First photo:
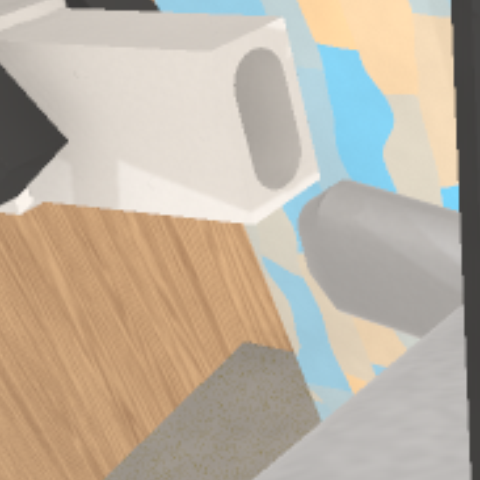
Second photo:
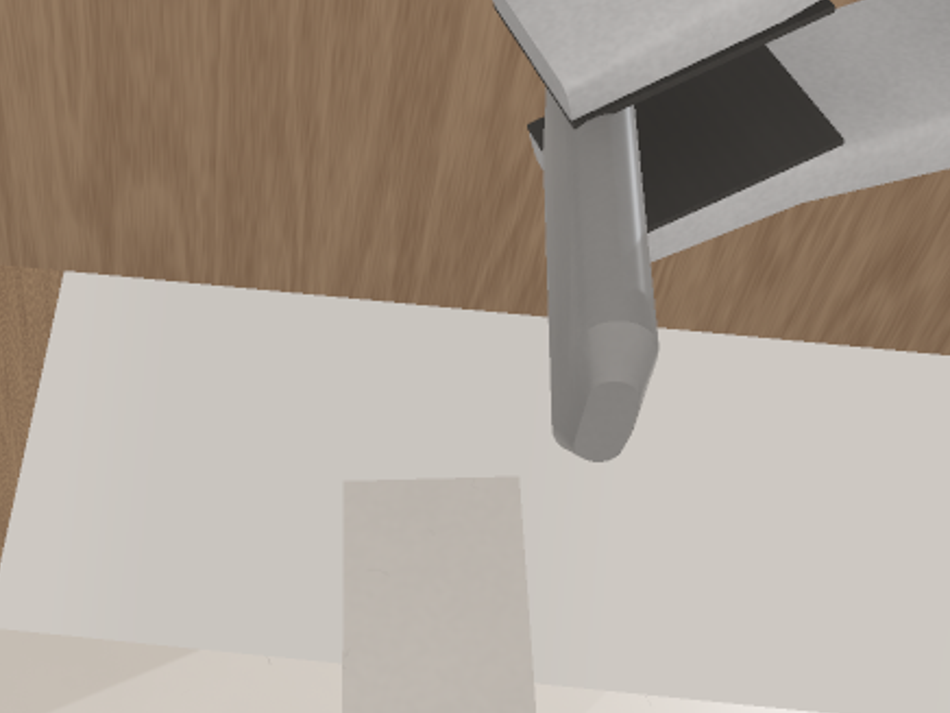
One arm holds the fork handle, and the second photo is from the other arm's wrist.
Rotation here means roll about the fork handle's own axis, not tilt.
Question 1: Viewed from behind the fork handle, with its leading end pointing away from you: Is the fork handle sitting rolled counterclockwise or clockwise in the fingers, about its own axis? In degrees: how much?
22.1° counterclockwise
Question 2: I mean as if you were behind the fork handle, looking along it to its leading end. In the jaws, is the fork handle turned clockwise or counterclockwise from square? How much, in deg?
22.1° counterclockwise
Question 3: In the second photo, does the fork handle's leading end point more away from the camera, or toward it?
toward
